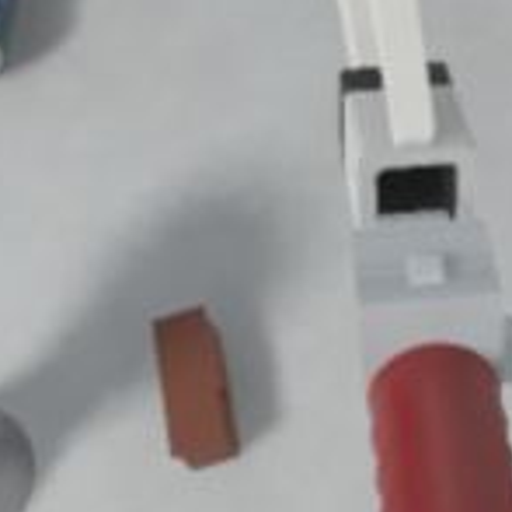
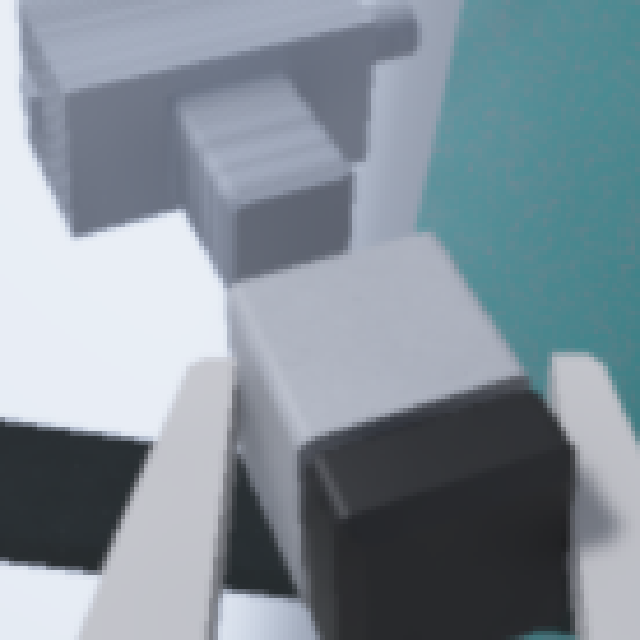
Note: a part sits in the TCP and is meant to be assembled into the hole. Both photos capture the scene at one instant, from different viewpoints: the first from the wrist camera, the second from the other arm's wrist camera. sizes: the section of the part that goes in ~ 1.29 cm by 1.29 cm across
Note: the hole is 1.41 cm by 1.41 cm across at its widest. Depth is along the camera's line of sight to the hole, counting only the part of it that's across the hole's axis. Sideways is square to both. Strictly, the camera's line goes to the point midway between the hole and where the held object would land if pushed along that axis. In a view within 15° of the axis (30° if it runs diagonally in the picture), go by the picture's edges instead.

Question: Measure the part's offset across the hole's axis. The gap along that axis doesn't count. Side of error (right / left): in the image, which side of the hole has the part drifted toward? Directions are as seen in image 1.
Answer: Left

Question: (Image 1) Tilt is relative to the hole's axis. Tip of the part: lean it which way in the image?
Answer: Left

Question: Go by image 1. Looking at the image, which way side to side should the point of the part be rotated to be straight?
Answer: Left

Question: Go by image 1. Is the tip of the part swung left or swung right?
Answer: It's swung right.

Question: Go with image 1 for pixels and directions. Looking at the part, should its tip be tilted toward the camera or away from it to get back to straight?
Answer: toward

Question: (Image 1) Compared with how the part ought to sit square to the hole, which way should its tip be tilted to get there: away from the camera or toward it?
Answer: Toward it

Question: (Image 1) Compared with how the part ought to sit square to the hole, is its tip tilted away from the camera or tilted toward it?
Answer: Away from the camera
